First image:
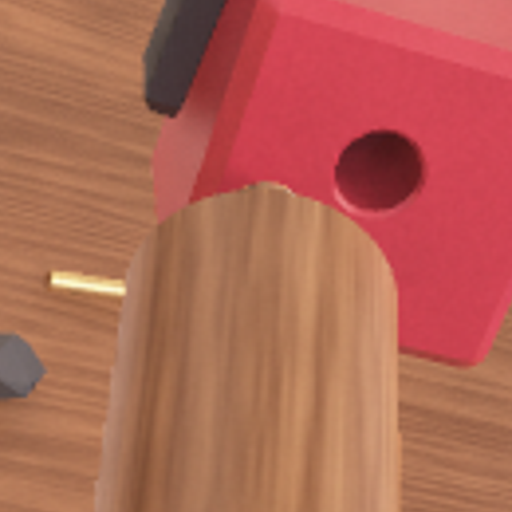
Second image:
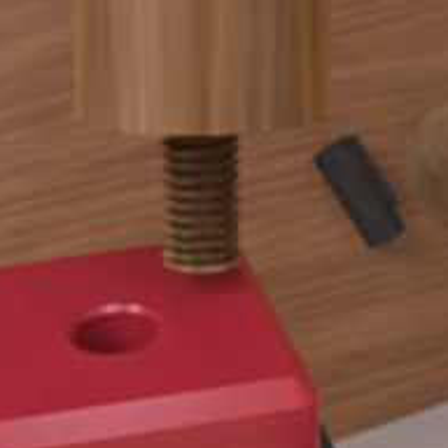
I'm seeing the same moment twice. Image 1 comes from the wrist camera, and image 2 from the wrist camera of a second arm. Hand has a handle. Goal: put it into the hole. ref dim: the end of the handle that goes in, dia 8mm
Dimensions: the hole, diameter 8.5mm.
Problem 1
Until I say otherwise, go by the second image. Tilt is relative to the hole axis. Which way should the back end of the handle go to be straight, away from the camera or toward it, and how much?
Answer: Toward the camera, 9.6 degrees.
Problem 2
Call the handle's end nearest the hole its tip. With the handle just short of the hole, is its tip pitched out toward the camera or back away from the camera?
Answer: Out toward the camera
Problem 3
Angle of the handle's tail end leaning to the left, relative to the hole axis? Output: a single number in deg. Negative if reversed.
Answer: -4.0
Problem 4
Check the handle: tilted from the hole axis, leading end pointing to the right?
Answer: No
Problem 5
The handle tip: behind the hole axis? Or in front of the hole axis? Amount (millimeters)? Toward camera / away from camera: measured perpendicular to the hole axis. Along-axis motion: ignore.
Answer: 7.1 mm behind
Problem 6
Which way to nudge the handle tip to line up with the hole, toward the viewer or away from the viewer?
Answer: Toward
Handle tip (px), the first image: (265, 214)
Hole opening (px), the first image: (378, 174)
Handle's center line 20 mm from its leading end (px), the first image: (257, 339)
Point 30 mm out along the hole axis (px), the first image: (436, 324)
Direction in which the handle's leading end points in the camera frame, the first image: [0.06, -0.60, 0.80]
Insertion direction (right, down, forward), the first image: [-0.07, -0.50, 0.87]
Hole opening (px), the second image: (115, 328)
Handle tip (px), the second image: (200, 262)
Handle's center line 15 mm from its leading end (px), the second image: (200, 115)
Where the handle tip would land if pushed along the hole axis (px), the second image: (202, 285)
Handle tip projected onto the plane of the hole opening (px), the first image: (263, 202)
